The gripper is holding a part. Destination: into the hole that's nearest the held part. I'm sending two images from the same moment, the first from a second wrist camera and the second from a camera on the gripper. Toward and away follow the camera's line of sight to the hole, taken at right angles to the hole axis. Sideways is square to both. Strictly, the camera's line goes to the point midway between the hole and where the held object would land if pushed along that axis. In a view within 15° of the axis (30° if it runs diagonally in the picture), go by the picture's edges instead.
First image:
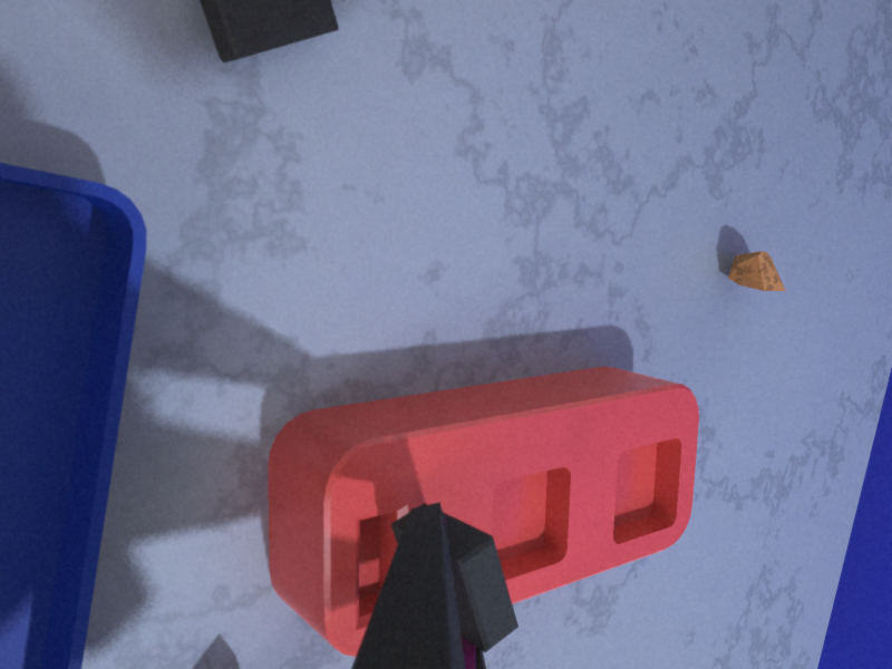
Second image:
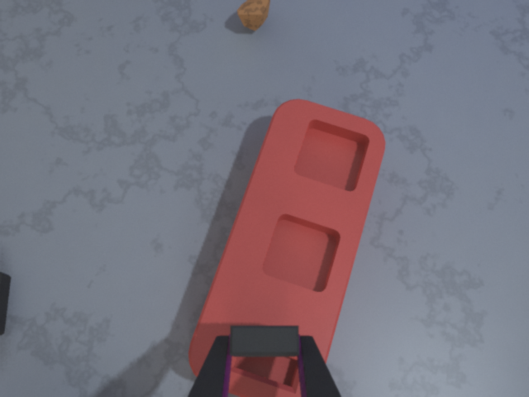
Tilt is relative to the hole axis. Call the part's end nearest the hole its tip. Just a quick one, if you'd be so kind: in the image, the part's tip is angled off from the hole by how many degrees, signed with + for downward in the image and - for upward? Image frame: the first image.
+2°
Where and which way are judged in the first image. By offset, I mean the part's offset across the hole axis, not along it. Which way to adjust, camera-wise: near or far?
Near.
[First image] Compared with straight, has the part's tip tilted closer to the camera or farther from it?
Farther from the camera.
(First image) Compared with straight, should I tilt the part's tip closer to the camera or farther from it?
Closer to the camera.
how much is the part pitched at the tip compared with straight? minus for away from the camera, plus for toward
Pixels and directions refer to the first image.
-2°
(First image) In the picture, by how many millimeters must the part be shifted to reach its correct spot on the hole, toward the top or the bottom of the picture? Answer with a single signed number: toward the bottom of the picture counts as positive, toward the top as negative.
+6.8 mm
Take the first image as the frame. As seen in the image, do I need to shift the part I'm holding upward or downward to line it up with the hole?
downward
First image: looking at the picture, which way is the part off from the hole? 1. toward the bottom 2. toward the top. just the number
2
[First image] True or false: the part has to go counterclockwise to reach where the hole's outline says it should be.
False.
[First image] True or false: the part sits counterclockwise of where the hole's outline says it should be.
True.
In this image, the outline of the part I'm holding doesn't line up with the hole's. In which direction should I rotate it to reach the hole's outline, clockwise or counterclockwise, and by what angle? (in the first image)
Clockwise, 18°.
